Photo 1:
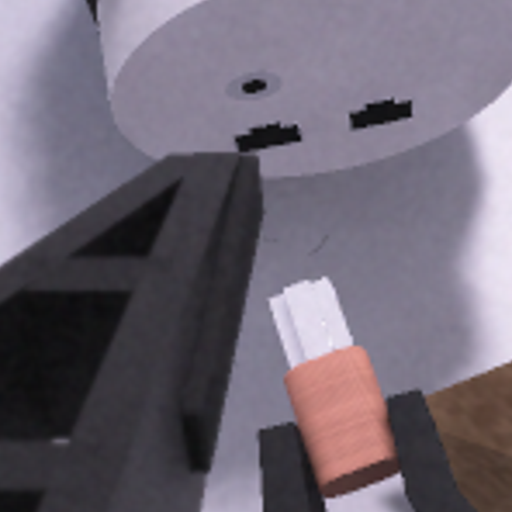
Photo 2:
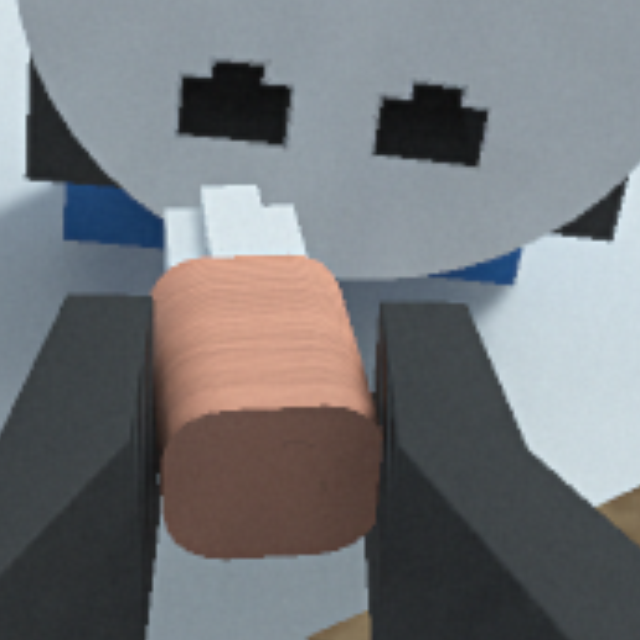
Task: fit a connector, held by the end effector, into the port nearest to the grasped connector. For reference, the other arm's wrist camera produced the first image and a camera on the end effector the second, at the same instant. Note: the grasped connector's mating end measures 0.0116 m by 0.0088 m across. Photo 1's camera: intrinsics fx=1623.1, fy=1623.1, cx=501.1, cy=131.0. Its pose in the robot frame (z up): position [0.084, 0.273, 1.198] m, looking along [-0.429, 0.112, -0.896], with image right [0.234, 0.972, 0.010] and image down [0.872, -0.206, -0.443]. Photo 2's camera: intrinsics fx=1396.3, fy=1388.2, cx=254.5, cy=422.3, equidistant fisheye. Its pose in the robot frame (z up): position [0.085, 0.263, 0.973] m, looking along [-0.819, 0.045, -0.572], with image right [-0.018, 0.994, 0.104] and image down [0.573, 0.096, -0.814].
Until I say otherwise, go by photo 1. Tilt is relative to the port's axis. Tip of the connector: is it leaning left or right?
Left.
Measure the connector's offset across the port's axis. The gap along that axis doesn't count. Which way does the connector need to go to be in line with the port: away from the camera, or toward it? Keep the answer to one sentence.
It needs to go away from the camera.
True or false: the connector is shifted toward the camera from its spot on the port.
True
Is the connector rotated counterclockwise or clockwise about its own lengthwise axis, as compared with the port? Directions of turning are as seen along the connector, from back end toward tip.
counterclockwise
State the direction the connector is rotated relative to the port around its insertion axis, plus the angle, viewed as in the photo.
counterclockwise, 5.1°
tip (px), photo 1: (301, 293)
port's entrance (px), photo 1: (268, 138)
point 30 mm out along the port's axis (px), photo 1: (296, 278)
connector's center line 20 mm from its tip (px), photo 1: (334, 391)
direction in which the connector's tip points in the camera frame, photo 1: [-0.35, -0.84, 0.41]
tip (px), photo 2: (228, 238)
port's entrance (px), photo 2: (234, 110)
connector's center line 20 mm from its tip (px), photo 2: (250, 355)
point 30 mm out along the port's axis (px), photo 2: (224, 229)
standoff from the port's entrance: 33.5 mm
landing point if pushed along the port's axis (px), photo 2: (238, 103)
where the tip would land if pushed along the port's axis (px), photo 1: (270, 136)
